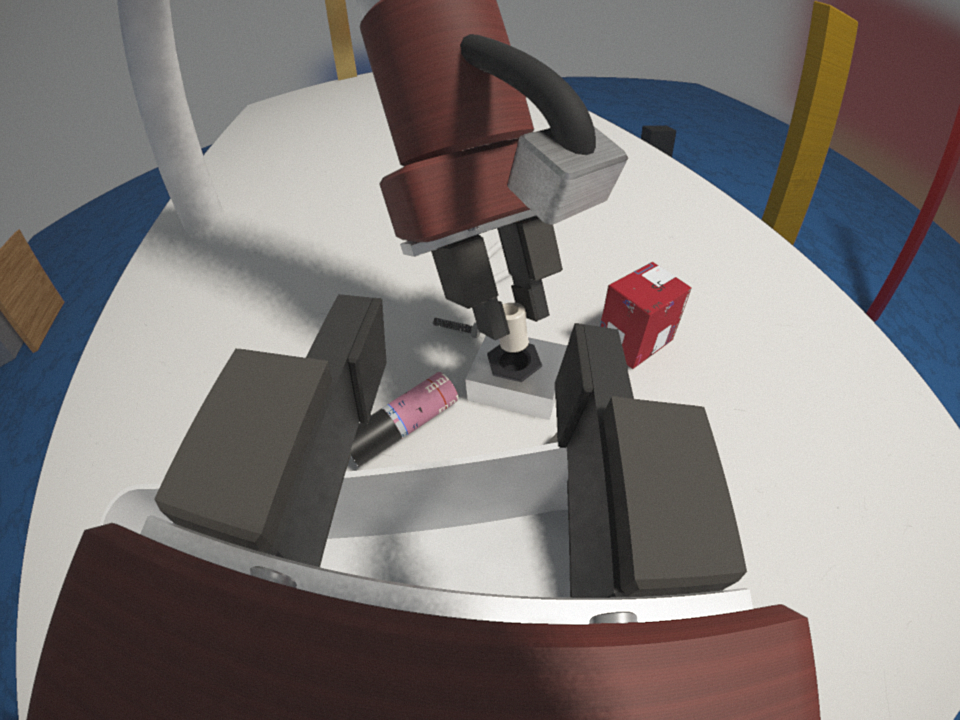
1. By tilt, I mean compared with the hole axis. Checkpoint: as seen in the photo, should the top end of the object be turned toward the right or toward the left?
right
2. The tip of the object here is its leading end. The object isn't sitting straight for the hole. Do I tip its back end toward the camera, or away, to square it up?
Toward
